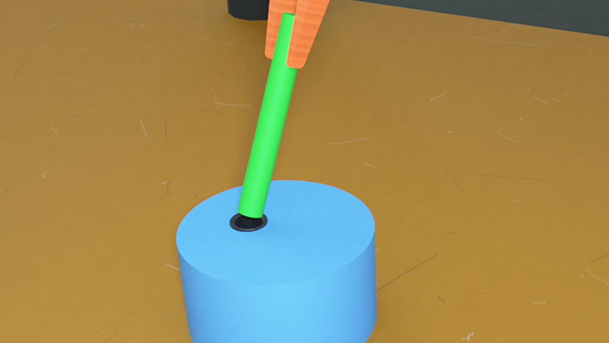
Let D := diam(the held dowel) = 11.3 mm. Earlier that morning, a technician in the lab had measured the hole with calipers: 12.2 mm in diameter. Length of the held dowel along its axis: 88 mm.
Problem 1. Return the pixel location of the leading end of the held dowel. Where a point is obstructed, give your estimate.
(250, 212)
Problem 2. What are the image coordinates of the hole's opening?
(248, 219)
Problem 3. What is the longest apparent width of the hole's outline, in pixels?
28
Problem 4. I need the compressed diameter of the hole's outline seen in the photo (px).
14
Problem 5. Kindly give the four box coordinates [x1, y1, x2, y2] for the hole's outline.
[234, 212, 262, 226]
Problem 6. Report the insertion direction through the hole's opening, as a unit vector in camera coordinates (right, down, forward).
[0.05, 0.88, 0.47]
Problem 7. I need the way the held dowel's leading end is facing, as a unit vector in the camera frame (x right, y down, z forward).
[-0.23, 0.94, 0.25]
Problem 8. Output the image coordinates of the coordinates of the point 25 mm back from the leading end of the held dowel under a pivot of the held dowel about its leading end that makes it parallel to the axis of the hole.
(245, 161)
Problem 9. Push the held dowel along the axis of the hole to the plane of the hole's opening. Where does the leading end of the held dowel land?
(251, 222)
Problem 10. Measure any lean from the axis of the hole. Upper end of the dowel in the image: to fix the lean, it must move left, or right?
left
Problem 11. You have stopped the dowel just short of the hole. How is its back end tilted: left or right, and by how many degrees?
Right, 18°
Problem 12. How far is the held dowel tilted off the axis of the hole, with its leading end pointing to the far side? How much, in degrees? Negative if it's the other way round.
-11
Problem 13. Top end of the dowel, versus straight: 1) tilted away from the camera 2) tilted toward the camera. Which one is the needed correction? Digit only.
2
